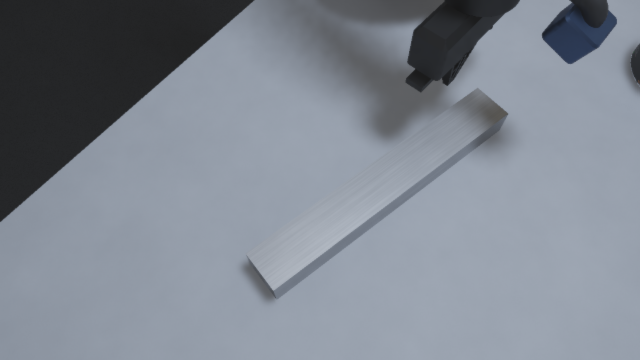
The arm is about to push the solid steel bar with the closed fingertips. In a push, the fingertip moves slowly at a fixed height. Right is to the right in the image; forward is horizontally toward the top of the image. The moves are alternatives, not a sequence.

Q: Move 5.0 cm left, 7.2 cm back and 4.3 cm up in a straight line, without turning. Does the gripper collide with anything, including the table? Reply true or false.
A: false

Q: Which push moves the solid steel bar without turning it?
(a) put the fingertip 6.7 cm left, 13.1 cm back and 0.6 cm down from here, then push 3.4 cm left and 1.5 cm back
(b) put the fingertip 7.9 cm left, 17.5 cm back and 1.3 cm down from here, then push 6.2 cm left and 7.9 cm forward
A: (a)

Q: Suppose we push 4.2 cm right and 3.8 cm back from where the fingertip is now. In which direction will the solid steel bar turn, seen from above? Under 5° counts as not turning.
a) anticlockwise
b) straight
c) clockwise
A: c

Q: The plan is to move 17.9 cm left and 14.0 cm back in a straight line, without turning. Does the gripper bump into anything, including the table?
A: No

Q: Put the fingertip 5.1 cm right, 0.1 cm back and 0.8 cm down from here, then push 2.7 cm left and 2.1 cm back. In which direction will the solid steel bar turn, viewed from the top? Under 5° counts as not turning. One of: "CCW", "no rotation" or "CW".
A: no rotation

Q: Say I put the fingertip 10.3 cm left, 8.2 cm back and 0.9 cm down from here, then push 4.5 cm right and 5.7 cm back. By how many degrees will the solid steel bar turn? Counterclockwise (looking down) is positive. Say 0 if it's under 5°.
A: 28

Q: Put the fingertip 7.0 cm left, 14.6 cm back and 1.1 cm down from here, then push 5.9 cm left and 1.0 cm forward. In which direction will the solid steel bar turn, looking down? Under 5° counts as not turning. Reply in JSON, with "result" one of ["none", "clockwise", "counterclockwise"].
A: {"result": "clockwise"}

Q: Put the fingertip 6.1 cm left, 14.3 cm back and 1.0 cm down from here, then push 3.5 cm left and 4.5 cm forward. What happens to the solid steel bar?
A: It slides, and turns clockwise by about 20° (seen from above).
